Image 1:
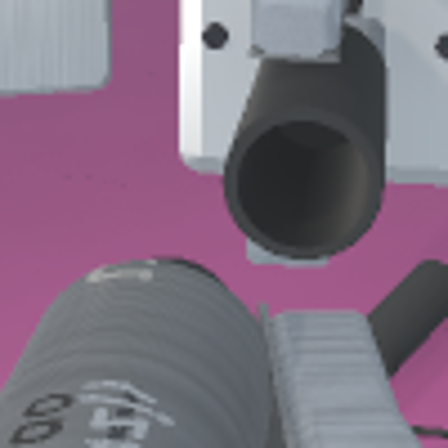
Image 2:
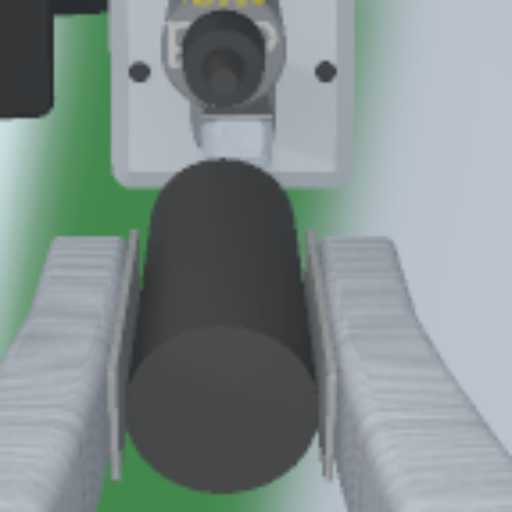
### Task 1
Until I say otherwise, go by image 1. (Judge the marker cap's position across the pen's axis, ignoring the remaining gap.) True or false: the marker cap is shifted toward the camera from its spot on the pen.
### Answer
True
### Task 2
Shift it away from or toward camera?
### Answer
Away
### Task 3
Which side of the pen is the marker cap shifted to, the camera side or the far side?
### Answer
The camera side, 2.0 mm.
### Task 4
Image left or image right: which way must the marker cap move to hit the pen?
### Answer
Image left
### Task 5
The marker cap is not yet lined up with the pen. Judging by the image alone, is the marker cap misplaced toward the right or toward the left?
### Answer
Toward the right
